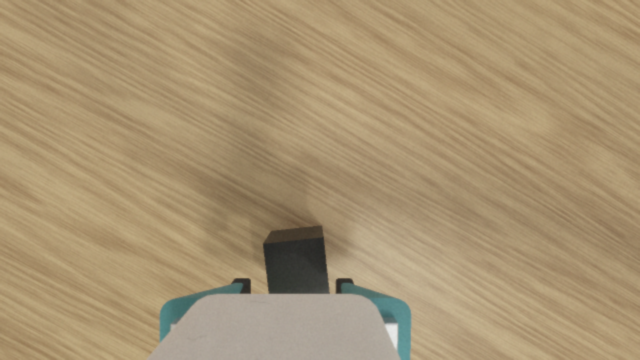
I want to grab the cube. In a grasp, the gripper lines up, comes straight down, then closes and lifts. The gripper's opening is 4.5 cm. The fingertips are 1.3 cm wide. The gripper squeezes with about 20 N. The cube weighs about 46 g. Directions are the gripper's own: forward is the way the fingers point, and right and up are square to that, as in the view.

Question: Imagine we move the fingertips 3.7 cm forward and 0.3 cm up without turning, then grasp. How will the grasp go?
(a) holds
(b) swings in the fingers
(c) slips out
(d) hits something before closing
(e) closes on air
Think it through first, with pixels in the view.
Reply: Open fingertips: (262, 264) and (331, 264)
Their height above the table: 2.3 cm
Way in: clear.
The fingers overlap it by 1.4 cm from their tips.
Width at the pads: 3.8 cm
Once gripped, the pads press on it about 5° from head-on.
Weight: about 46 g
Center of mass: (298, 261), 0.1 cm horizontally from the middle of where it's gripped
The pads can hold that.
Answer: a
